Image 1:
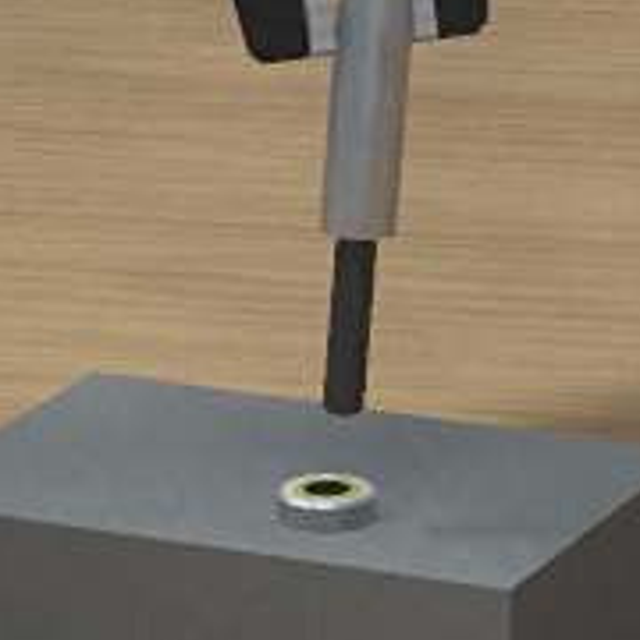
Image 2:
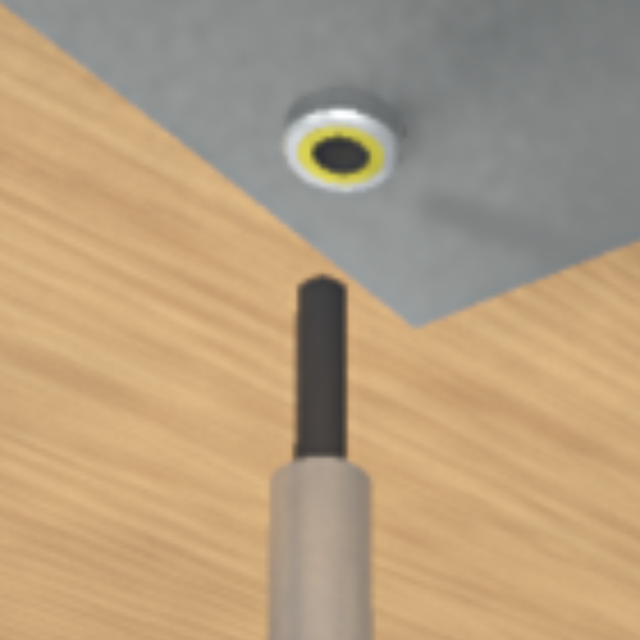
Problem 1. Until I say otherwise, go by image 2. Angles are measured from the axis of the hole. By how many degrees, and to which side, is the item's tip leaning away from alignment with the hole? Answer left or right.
5 degrees, left
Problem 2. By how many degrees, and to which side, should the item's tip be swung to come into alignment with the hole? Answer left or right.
5 degrees, right
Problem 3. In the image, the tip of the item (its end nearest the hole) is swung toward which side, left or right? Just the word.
left
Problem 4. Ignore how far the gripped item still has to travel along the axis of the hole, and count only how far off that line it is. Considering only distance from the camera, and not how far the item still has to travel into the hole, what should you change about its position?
Move it closer to the camera
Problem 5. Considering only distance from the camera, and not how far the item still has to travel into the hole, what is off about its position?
It is too far from the camera
